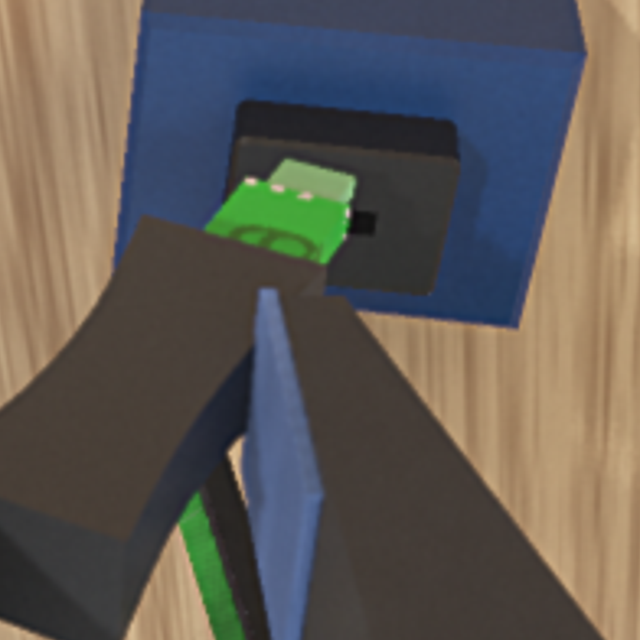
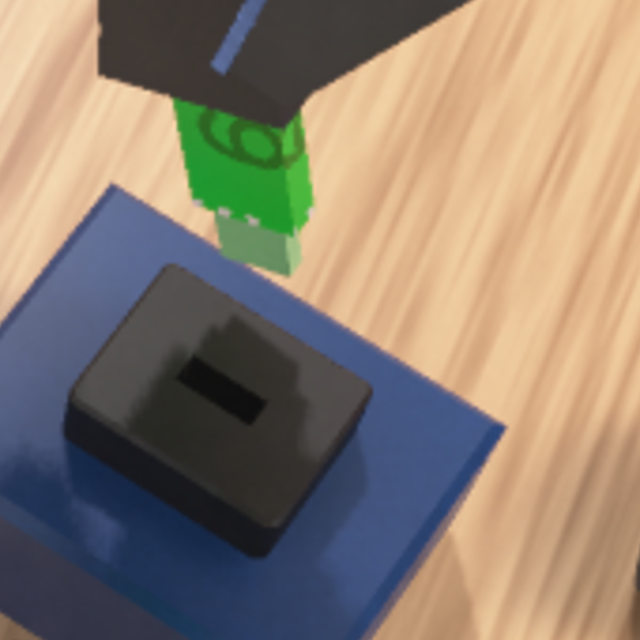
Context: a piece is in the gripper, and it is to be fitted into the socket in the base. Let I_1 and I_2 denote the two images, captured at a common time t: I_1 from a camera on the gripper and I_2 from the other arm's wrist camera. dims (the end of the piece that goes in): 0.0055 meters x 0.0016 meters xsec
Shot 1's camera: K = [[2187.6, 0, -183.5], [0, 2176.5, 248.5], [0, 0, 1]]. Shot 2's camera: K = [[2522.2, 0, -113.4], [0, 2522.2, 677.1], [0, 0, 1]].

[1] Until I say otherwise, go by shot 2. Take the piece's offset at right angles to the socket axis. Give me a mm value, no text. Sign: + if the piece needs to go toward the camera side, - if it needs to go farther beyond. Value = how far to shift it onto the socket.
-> 7.8
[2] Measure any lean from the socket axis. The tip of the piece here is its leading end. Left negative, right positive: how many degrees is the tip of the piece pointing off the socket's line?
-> 18°
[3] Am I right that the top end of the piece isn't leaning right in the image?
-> Yes
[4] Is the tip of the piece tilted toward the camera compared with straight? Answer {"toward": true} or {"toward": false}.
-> {"toward": true}
